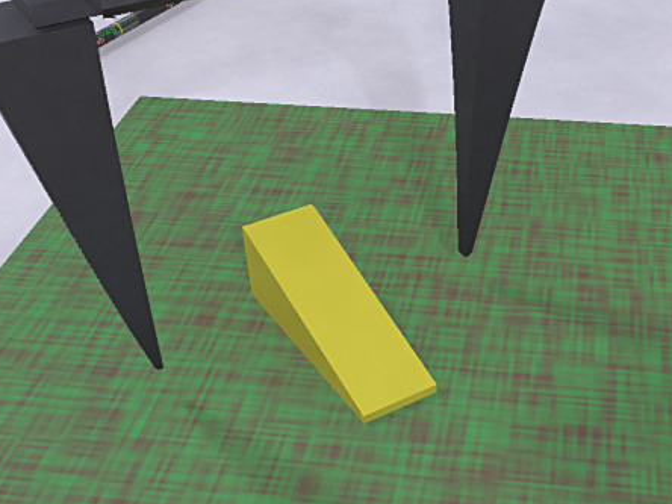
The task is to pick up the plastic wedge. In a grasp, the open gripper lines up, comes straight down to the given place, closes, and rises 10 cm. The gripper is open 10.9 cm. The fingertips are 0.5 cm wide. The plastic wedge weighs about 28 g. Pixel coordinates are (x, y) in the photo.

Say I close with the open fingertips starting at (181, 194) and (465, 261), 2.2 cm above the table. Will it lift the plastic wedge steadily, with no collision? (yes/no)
no
